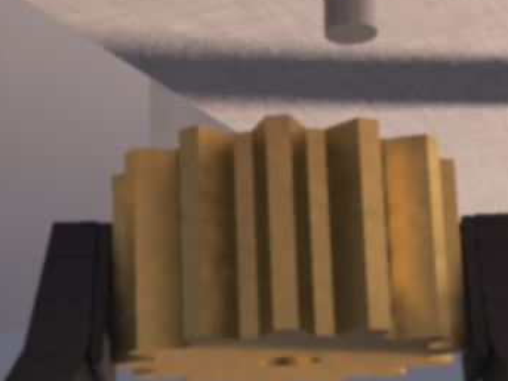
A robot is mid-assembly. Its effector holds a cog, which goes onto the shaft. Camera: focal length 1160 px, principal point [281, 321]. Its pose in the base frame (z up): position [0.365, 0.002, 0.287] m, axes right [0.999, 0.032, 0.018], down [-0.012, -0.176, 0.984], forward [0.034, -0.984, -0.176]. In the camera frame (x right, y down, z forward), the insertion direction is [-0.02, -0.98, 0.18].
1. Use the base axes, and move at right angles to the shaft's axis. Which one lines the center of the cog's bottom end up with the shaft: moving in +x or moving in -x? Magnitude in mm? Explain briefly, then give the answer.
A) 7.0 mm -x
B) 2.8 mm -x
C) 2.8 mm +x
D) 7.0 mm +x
Move right ≈ 8.0 mm, along [1.00, 0.07, 0.00]
Move away from the camera ≈ -13.6 mm, along [0.07, -1.00, 0.00]
x: 8.0 × 1.0 + -13.6 × 0.07 = 7.0 mm
Answer: D
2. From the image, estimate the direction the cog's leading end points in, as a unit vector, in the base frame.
[-0.02, -0.02, -1.00]
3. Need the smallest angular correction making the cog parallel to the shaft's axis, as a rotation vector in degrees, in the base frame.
[1, -1, 0]
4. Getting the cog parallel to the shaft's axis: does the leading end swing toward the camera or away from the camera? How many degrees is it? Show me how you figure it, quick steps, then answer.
If it were straight, the cog would be seen about 73° from end-on
It's seen about 72° from end-on
Its back end leans 73 - 72 = 1° toward the camera, so its leading end points away from the camera
Answer: Toward, 1°
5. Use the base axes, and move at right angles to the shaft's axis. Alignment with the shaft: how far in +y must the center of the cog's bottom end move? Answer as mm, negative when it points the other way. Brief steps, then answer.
Move right ≈ 8.0 mm, along [1.00, 0.07, 0.00]
Move away from the camera ≈ -13.6 mm, along [0.07, -1.00, 0.00]
y: 8.0 × 0.07 + -13.6 × -1.0 = 14.2 mm
Answer: +14.2
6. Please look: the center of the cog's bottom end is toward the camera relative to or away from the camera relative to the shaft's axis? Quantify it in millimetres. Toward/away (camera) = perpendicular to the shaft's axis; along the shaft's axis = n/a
Away, 13.6 mm
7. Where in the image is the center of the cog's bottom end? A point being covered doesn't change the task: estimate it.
[283, 176]
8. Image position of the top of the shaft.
[350, 33]
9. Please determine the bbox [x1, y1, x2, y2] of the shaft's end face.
[324, 22, 377, 44]
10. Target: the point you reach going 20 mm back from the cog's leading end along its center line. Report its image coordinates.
[290, 343]
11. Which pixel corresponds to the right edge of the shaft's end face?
[377, 32]
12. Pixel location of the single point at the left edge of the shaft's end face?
[324, 34]
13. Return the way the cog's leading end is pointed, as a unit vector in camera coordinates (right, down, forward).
[-0.04, -0.98, 0.19]
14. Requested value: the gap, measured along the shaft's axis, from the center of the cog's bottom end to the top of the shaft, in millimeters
11.6 mm
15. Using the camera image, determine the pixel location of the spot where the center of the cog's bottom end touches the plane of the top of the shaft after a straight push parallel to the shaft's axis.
[281, 83]
